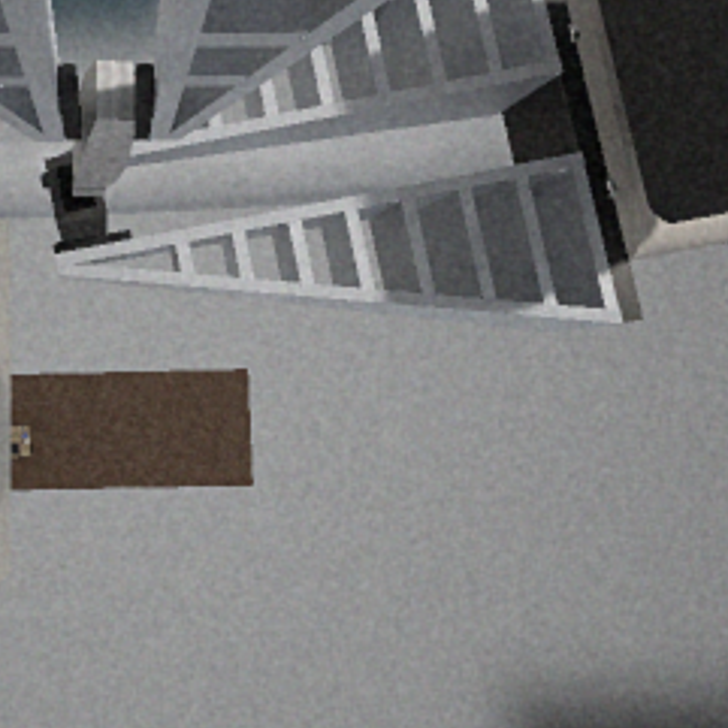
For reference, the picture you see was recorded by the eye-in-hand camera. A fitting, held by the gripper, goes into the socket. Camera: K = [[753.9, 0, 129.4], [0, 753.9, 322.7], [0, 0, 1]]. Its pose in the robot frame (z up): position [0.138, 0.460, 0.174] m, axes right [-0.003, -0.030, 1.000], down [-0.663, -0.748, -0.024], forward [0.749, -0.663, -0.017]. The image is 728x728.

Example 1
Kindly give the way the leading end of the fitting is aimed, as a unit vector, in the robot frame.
[0.66, -0.73, -0.18]
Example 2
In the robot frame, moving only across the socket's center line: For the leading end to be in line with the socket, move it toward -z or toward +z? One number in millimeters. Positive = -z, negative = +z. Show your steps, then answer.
Move to the right ≈ -2.4 mm, along [0.11, 0.04, 0.99]
Move away from the viewer ≈ -0.9 mm, along [0.71, 0.69, -0.11]
z: -2.4 × 0.99 + -0.9 × -0.11 = -2.3 mm
Answer: +2.3
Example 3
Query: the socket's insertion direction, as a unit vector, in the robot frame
[0.69, -0.72, -0.05]
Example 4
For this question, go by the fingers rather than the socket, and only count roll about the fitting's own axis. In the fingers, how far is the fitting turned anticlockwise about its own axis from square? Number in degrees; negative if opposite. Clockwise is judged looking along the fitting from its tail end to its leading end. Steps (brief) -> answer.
Across its leading end, its midline runs from x=72, y=174 to x=101, y=175
Square in the fingers, that would run from x=72, y=174 to x=101, y=175
So it's rolled about 0°
Answer: 0
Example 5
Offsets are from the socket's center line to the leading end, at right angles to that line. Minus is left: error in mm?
2.4 mm
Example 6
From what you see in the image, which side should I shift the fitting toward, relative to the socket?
The left
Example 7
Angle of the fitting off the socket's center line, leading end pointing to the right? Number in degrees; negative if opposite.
-8
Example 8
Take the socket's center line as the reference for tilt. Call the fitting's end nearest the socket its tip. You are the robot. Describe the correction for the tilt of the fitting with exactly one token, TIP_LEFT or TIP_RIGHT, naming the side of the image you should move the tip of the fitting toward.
TIP_RIGHT
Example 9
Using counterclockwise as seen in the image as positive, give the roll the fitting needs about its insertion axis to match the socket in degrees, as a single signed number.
10
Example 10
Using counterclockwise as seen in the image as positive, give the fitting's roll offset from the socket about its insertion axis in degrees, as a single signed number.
-10
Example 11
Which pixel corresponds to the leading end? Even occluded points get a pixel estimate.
x=87, y=174
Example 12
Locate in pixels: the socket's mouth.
x=75, y=186
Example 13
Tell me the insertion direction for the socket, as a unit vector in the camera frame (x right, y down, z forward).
[-0.03, 0.08, 1.00]
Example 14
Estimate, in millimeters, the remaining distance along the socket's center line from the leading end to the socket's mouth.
Hard to tell from nearly end-on: about 0 to 12 mm. A side view would settle it.
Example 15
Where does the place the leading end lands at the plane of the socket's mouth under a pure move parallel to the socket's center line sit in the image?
x=87, y=180
